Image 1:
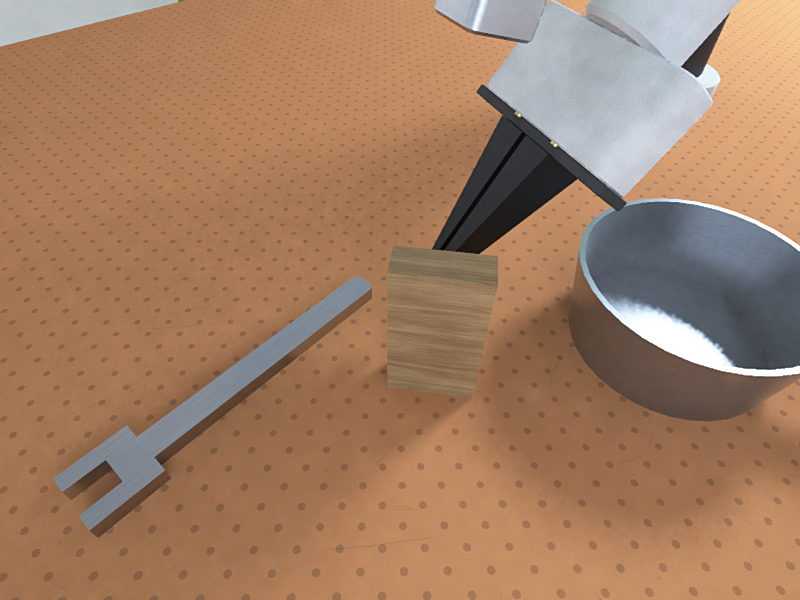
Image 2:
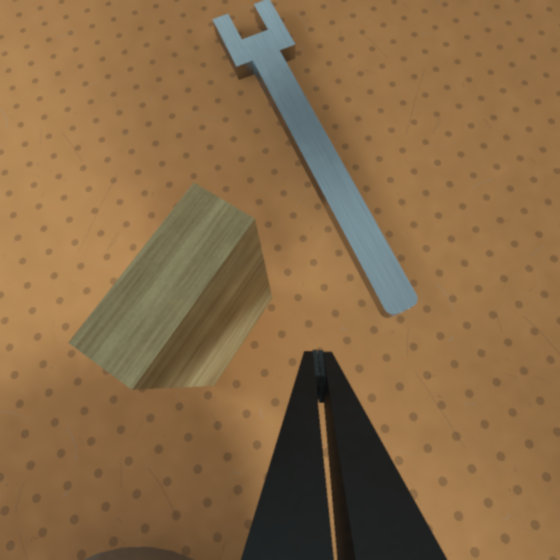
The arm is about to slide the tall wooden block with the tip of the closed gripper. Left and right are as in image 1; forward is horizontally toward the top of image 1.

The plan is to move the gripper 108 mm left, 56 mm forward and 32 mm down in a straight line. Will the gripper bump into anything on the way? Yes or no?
No
